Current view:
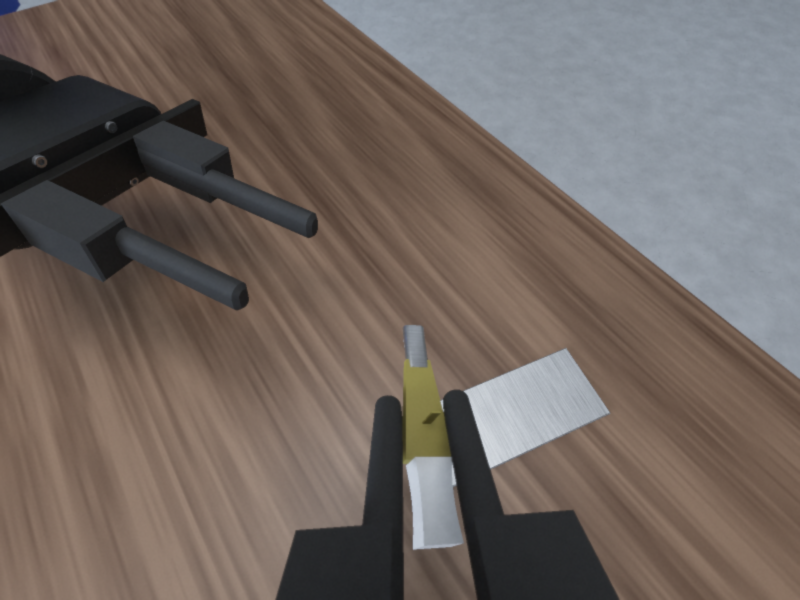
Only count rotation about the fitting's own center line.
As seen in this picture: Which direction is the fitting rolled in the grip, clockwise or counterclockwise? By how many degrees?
Clockwise, 19°
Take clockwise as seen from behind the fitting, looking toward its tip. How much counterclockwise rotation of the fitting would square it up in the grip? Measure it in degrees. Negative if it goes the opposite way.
19
